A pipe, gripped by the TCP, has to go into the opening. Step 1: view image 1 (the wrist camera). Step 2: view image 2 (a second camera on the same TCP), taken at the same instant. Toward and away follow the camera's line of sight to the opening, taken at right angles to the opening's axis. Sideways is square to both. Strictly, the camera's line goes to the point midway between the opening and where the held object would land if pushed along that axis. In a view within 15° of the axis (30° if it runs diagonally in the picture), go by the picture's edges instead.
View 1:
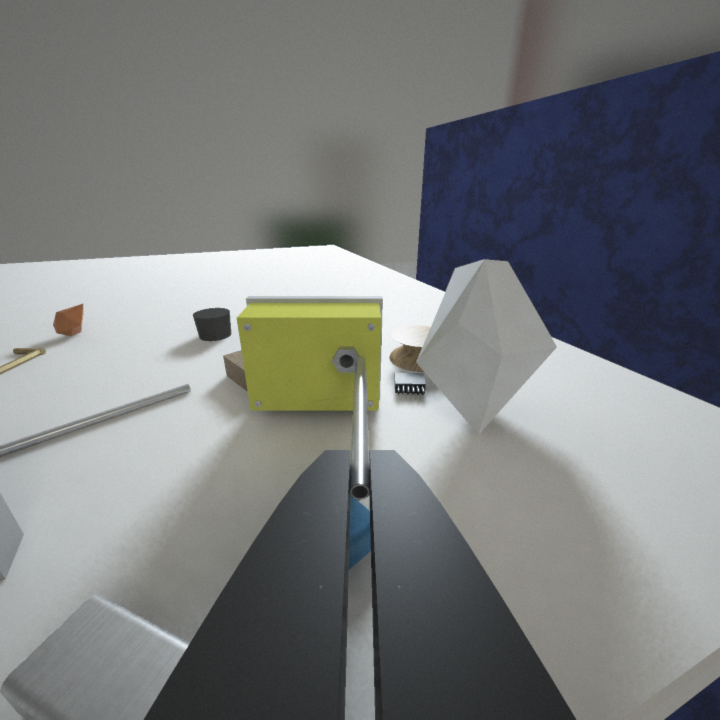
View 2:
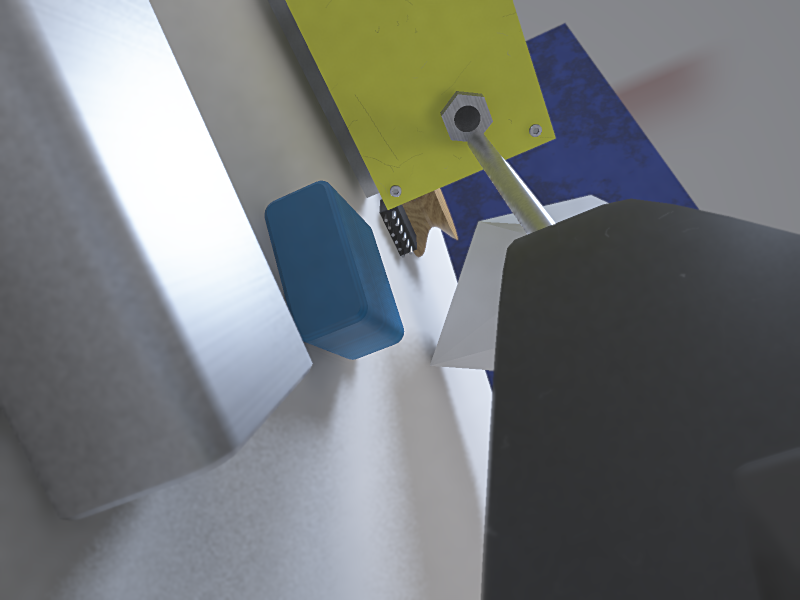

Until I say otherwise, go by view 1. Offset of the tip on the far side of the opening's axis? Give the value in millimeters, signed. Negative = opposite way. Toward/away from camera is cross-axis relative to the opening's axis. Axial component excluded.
-0.6
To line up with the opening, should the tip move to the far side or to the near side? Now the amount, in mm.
0.6 mm to the far side
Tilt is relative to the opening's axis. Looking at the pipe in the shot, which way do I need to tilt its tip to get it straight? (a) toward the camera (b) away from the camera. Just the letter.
a
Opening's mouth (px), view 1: [346, 361]
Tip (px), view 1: [360, 361]
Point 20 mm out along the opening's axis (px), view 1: [345, 377]
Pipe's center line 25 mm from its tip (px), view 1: [360, 379]
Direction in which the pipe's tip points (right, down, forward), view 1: [0.00, -0.38, 0.93]
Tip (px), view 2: [476, 141]
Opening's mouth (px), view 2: [467, 118]
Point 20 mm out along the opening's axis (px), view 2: [475, 136]
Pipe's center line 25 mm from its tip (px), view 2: [493, 164]
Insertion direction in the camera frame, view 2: [-0.03, -0.51, 0.86]
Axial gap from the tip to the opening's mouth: 0.3 mm
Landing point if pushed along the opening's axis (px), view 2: [476, 141]
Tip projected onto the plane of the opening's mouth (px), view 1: [360, 360]
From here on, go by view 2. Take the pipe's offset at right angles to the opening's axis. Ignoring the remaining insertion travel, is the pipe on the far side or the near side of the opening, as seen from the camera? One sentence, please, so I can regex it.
It is on the far side.
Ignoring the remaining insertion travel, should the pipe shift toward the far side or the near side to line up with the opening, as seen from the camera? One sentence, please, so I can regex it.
It should shift toward the near side.
